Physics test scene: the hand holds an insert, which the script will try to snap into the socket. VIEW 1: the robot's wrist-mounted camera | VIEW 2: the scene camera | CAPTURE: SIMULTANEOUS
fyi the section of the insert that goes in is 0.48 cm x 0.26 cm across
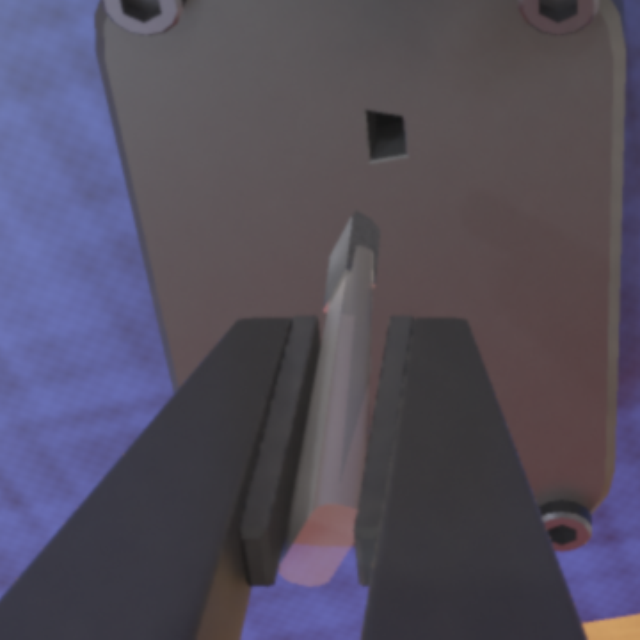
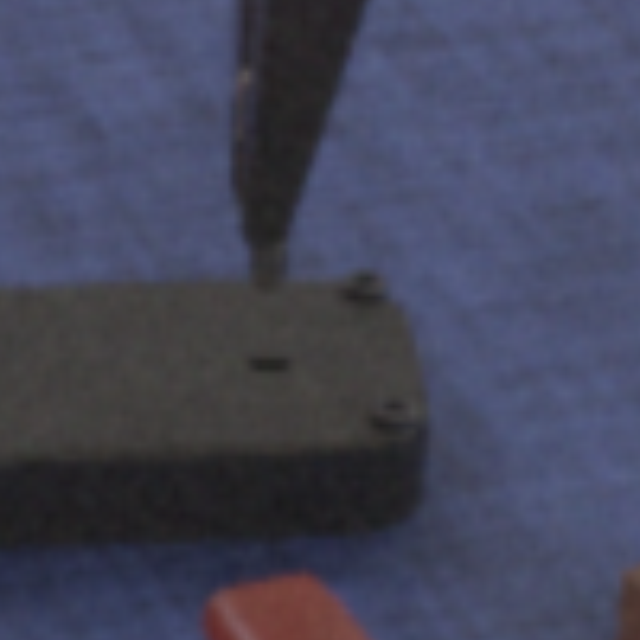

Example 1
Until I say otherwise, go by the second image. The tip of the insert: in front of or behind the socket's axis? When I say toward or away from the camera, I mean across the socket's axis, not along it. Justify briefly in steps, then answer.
The second image: leading end at (266, 288), socket at (269, 364)
The first image: leading end at (358, 224), socket at (386, 136)
Let g be the gap along the axis, d the offset away from the second image's camera, and s the offset to the right in the second image
s ≈ -0.6 mm
In the second image it looks 9.7 mm out along the axis: 0.86 g + 0.51 d = 9.7
In the first image it looks -1.1 mm across the axis (right is positive): -1.0 d - 0.09 s = -1.1
Solving: g = 10.6 mm, d = 1.2 mm
So: Behind
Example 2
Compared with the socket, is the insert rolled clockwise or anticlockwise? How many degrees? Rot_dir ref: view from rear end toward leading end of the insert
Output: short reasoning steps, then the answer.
Across its leading end, its midline runs from (257, 286) to (275, 290)
Matched to the socket, that would run from (256, 289) to (275, 288)
So it's rolled about 26° clockwise
So: 26° clockwise
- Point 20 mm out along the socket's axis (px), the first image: (359, 303)
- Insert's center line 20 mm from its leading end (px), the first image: (336, 418)
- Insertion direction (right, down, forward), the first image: [0.00, -0.59, 0.81]
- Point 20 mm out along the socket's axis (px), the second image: (272, 229)
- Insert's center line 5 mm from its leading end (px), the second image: (267, 255)
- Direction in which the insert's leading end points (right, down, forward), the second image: [-0.04, 0.80, 0.60]
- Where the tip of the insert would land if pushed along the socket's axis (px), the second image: (264, 359)
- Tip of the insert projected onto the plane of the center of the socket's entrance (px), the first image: (372, 141)
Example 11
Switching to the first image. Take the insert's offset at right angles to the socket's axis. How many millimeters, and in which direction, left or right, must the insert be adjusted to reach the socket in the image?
1.1 mm, right
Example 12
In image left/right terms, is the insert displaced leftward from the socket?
Yes
